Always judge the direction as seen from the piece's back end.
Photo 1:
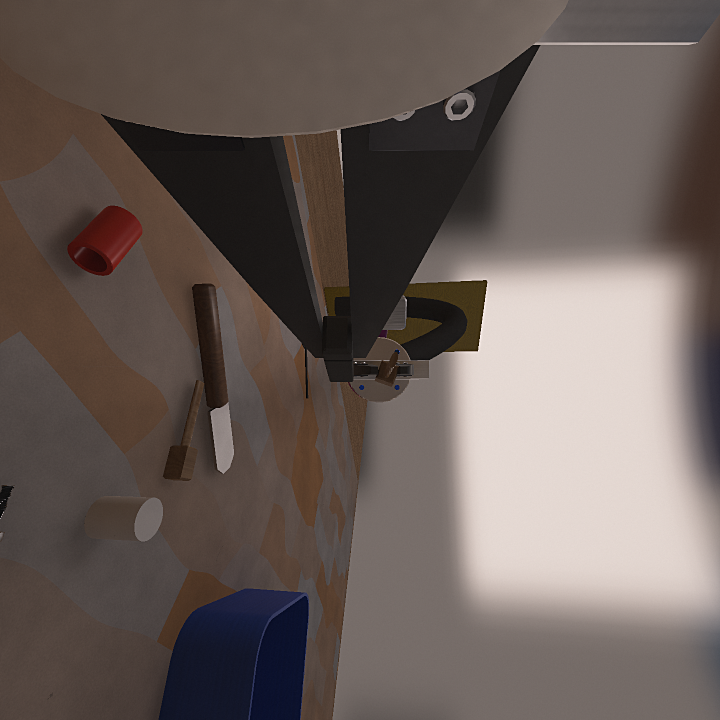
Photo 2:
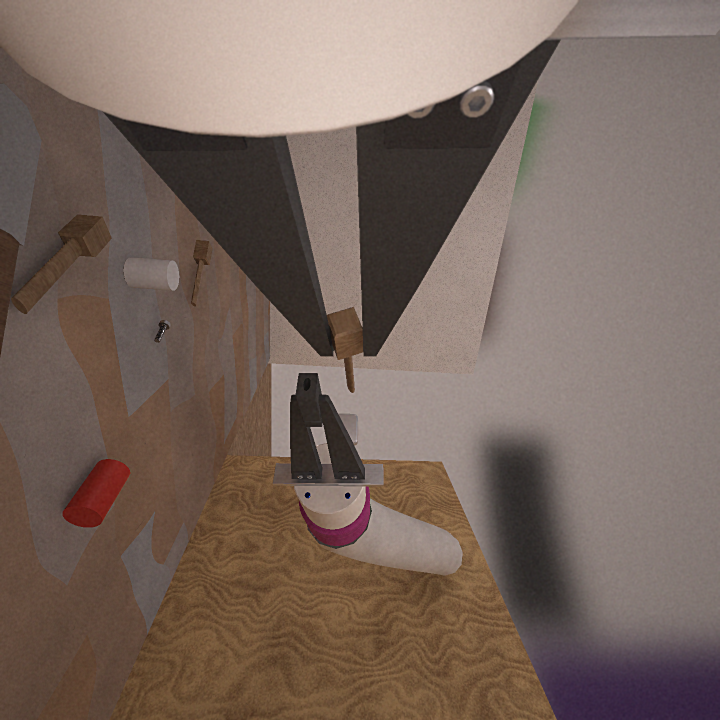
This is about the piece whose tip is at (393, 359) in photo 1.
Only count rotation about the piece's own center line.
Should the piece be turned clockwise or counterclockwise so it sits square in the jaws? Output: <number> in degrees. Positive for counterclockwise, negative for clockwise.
-19.9
